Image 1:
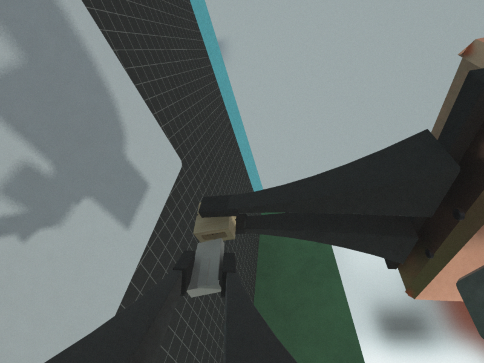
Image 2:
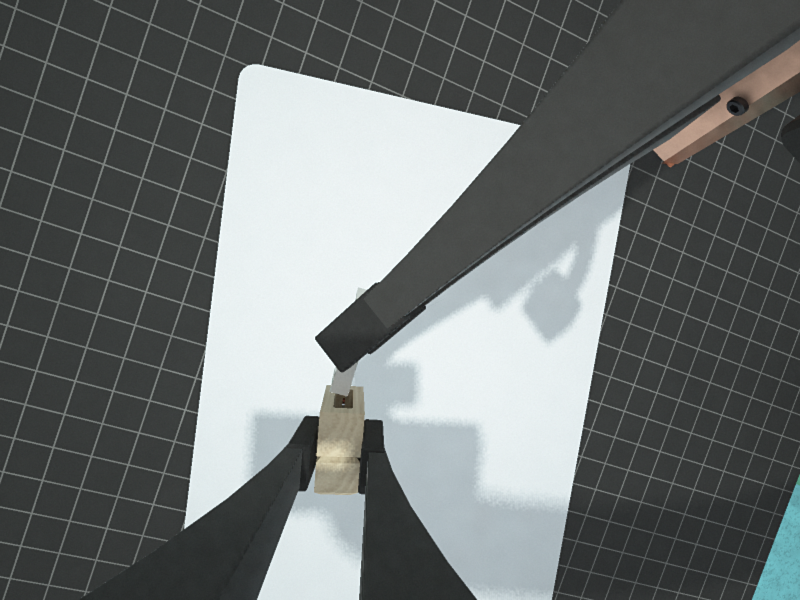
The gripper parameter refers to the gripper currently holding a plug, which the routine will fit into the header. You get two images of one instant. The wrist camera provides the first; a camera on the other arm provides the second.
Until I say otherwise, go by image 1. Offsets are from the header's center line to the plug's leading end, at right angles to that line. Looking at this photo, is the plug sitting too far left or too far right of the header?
It's sitting too far left.

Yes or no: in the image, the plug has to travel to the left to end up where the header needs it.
No

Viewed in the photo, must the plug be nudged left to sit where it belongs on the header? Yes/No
No

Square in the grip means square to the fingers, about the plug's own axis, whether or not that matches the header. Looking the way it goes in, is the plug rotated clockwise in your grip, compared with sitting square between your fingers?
No

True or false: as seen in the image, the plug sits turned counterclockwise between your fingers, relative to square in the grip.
True

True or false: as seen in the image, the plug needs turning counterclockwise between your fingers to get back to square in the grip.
False

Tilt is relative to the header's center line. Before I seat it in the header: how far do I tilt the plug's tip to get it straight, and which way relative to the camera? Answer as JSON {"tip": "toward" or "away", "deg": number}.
{"tip": "toward", "deg": 13}

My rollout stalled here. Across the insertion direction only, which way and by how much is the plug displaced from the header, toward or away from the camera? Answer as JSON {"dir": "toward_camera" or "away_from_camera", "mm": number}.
{"dir": "away_from_camera", "mm": 2.4}

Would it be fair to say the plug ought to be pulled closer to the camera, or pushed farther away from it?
pulled
